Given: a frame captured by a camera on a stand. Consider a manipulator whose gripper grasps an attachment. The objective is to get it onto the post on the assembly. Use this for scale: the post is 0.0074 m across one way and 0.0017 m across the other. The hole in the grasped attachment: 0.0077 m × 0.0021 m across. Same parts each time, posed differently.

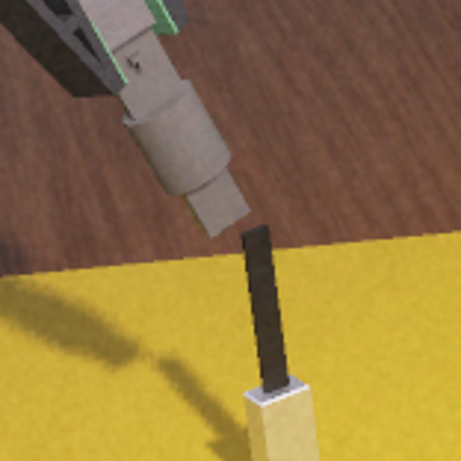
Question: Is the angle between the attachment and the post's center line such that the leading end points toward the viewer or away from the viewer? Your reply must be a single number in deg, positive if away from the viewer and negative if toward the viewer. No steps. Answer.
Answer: 2.2
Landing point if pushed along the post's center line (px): (228, 238)

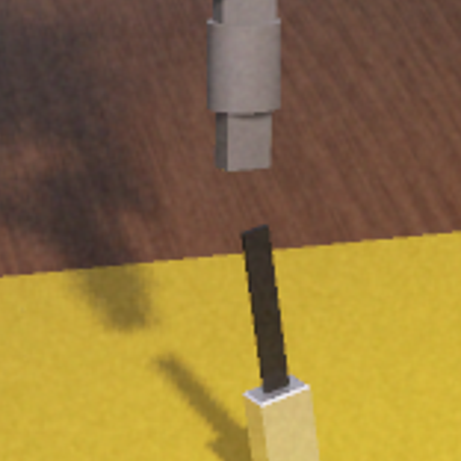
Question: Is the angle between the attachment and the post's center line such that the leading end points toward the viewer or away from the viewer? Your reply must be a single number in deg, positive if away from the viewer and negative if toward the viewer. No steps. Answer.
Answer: -11.6
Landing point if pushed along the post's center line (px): (250, 227)

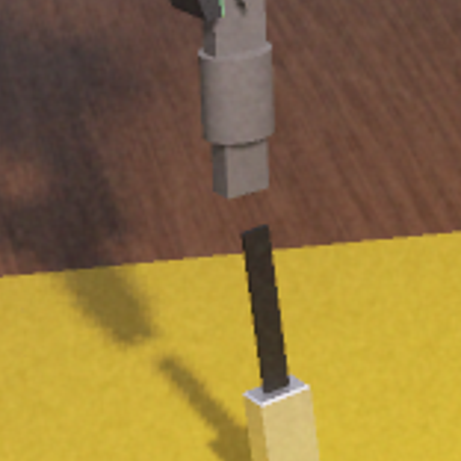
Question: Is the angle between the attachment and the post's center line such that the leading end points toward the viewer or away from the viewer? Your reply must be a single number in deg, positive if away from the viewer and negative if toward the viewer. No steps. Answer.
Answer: -2.9
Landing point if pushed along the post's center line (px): (246, 231)

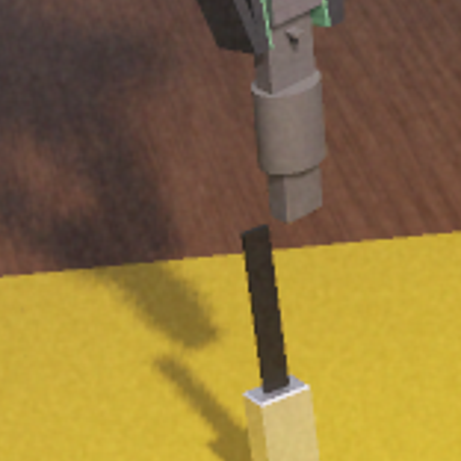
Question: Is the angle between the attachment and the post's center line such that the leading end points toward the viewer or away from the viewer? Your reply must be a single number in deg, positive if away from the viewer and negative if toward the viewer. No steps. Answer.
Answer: 4.2
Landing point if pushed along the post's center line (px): (297, 215)

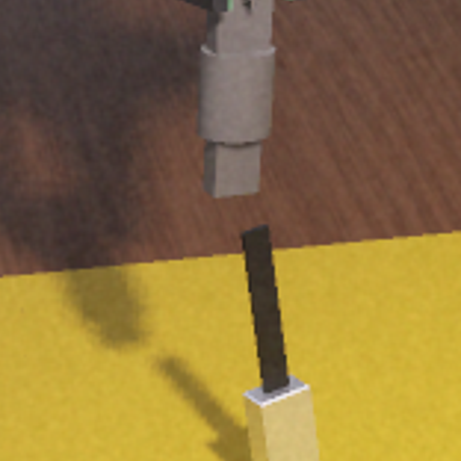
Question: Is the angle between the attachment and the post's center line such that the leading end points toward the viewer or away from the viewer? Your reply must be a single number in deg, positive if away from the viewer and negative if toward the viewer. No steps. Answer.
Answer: -5.0
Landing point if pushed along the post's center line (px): (236, 236)

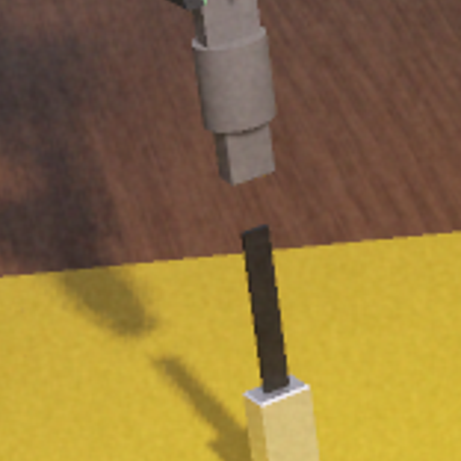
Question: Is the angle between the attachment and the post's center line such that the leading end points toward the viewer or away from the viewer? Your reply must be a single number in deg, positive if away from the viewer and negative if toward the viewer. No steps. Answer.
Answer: 0.0
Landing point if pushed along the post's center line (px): (254, 229)

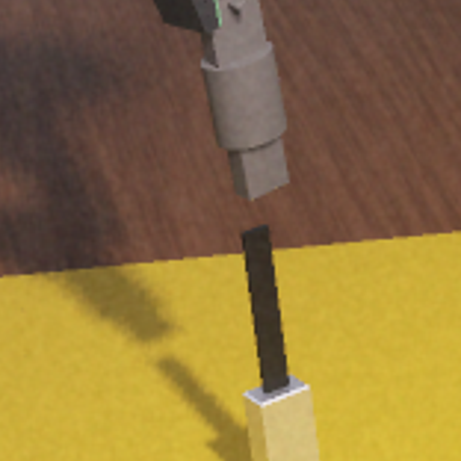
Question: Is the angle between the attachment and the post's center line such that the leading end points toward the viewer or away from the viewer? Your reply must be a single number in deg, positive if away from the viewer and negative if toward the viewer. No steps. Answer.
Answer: 1.5
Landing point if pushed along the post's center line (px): (267, 225)

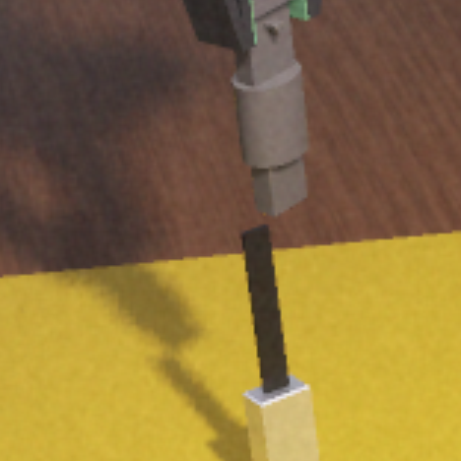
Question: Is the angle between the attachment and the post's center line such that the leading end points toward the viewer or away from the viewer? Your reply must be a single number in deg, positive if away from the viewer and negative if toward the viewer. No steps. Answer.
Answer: 4.5
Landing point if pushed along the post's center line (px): (283, 219)
